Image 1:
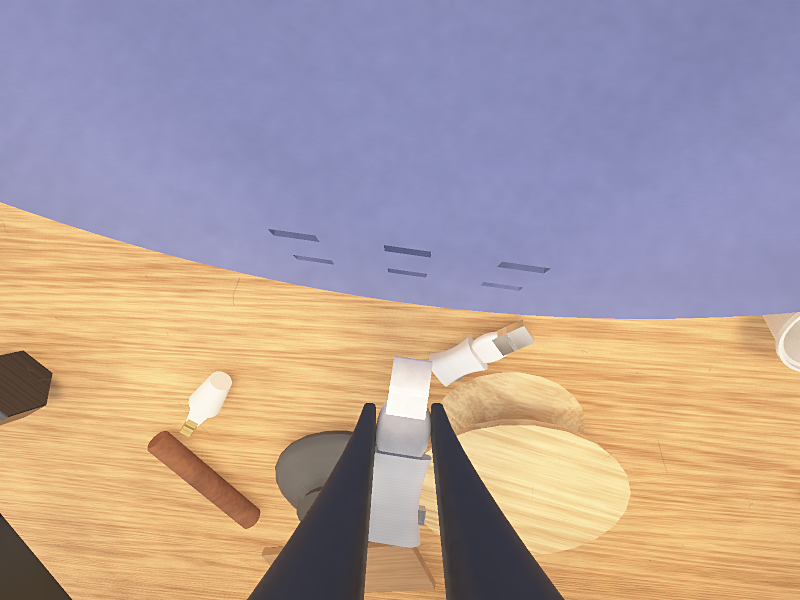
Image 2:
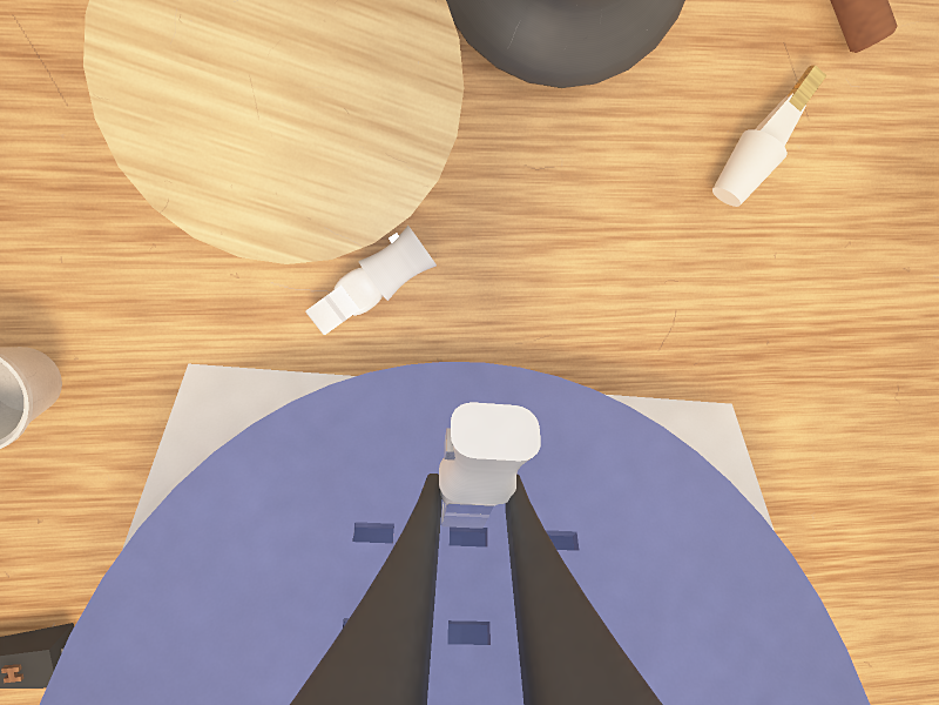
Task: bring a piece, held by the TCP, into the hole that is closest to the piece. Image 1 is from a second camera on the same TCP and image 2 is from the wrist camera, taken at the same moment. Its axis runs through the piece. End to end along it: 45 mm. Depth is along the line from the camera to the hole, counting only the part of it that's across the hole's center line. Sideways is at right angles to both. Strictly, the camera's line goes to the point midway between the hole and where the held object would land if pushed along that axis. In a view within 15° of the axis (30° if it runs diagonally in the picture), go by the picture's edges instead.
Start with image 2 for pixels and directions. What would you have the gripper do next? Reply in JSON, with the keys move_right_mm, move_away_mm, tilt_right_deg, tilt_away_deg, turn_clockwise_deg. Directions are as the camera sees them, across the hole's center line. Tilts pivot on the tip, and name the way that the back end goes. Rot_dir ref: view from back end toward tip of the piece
{"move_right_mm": 3.4, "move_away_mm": 5.1, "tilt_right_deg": 0, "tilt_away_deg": 0, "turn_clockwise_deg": 0}
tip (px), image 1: (413, 358)
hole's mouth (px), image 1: (407, 273)
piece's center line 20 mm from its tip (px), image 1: (402, 435)
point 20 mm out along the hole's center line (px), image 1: (396, 344)
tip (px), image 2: (462, 518)
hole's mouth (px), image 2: (468, 536)
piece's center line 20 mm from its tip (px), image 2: (474, 485)
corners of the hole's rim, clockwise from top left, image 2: (449, 526), (487, 527), (487, 547), (449, 545)
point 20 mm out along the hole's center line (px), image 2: (479, 510)
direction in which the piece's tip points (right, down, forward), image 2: [-0.15, 0.59, 0.80]
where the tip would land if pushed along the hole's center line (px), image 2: (450, 548)
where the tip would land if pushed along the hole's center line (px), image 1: (425, 273)
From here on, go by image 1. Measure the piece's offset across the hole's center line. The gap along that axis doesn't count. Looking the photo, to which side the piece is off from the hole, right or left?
Right
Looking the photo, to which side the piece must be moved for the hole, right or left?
Left
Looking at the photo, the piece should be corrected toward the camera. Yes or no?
No
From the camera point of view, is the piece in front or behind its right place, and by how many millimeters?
In front, 3.5 mm
